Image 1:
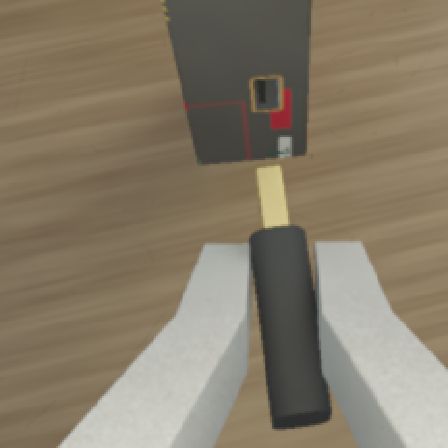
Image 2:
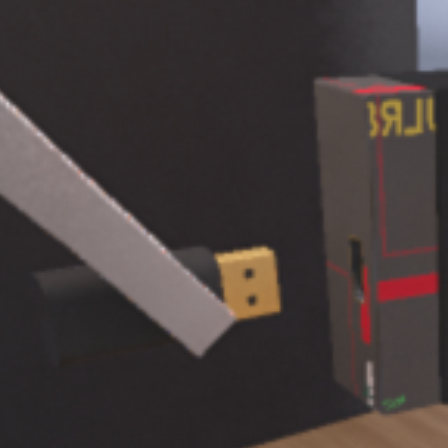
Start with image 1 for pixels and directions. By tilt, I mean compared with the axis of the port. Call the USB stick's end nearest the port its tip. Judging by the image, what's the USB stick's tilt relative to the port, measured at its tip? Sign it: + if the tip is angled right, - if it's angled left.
-2°
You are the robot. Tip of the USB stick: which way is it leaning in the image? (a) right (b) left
b
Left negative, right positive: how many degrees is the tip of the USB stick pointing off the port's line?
-2°
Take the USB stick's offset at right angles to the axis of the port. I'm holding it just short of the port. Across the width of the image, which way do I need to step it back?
To the right.
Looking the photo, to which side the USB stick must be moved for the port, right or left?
Right
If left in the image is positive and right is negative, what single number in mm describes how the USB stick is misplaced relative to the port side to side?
+1.2 mm
